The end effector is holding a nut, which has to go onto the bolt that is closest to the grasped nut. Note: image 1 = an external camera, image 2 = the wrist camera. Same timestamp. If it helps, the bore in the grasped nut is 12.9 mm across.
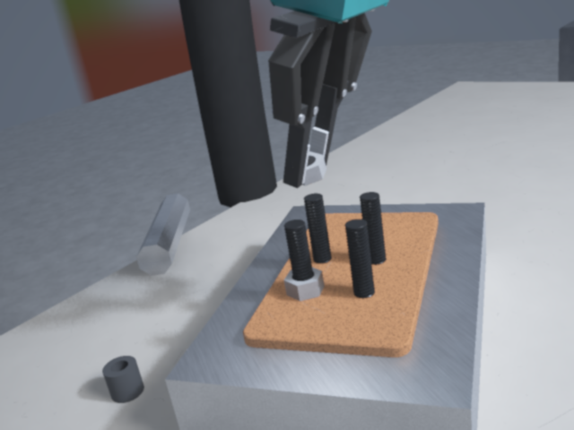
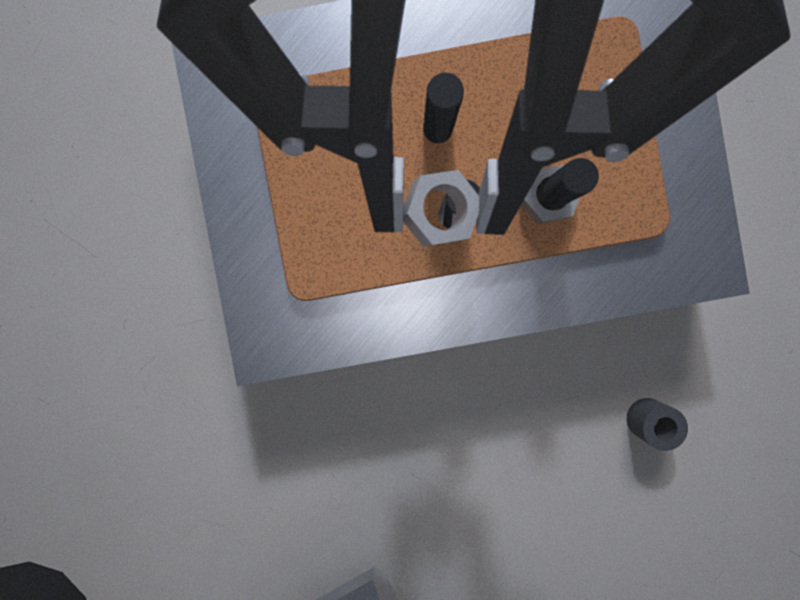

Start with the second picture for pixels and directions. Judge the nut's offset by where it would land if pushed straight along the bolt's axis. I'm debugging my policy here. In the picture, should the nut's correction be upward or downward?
Upward

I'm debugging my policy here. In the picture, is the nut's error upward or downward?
Downward

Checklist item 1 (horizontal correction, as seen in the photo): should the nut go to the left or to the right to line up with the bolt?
Right

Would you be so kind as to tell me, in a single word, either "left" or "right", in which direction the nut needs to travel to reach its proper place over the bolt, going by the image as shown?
right

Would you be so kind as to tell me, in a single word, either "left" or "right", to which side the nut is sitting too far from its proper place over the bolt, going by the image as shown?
left

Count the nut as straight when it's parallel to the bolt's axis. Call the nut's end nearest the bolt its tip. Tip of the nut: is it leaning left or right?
Left.

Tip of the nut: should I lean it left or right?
Right.

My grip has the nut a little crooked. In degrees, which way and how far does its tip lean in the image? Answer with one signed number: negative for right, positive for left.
13°
